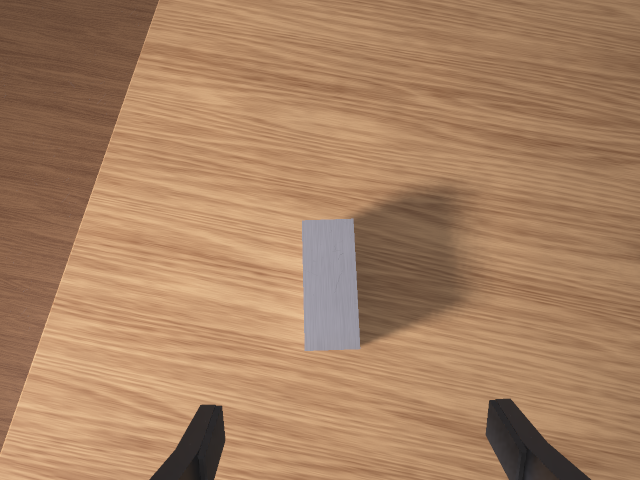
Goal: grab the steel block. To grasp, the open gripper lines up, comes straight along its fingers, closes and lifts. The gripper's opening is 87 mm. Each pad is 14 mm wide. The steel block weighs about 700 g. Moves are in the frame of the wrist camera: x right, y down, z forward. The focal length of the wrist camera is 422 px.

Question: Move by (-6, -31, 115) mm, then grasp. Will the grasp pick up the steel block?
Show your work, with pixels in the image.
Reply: Open fingertips: (257, 288) and (401, 285)
Their height above the table: 20 mm
Way in: clear.
The fingers overlap it by 29 mm from their tips.
Width at the pads: 29 mm
Once gripped, the pads press on it head-on.
Weight: about 700 g
Center of mass: (329, 287)
The pads can hold that.
Answer: Yes

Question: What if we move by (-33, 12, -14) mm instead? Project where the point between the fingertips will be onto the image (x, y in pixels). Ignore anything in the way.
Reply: (248, 479)

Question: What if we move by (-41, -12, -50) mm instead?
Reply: (180, 461)
